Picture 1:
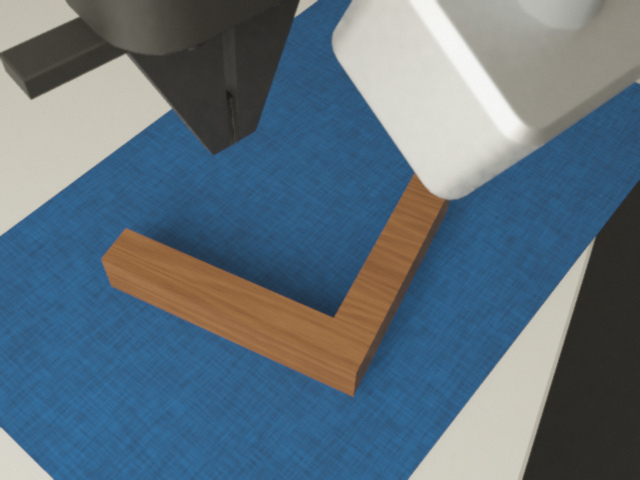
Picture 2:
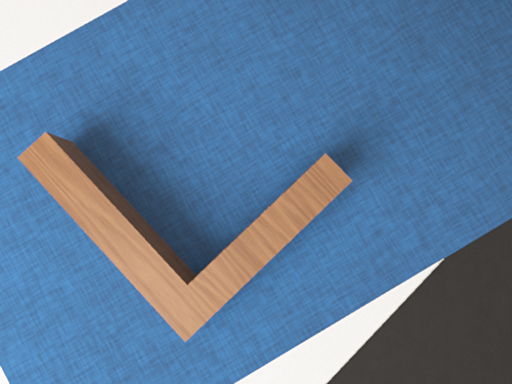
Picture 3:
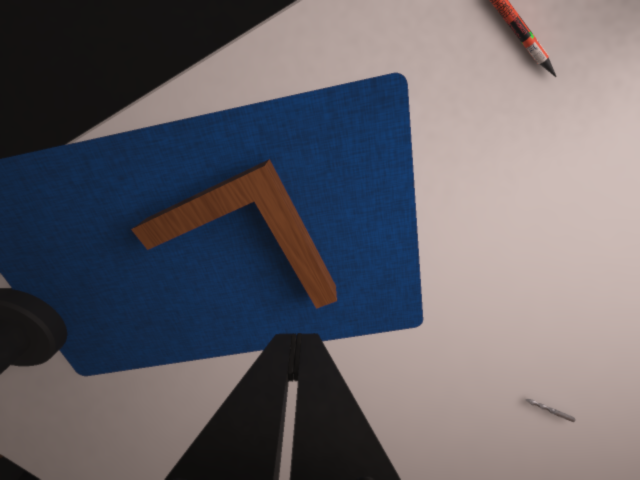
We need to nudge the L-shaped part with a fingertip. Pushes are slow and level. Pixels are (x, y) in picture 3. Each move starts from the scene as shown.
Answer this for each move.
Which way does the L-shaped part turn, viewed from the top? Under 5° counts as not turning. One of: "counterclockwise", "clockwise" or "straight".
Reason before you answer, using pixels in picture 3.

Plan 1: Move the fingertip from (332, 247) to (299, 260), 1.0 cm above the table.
Center of mass: (253, 226)
Looking along the push, its line passes 4.8 cm left of the center of mass.
Pushing on the left turns it clockwise.
Answer: clockwise

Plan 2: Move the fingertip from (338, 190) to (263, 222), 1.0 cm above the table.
Center of mass: (253, 226)
Looking along the push, its line passes 0.1 cm left of the center of mass.
That leaves almost no lever to turn it.
Answer: straight
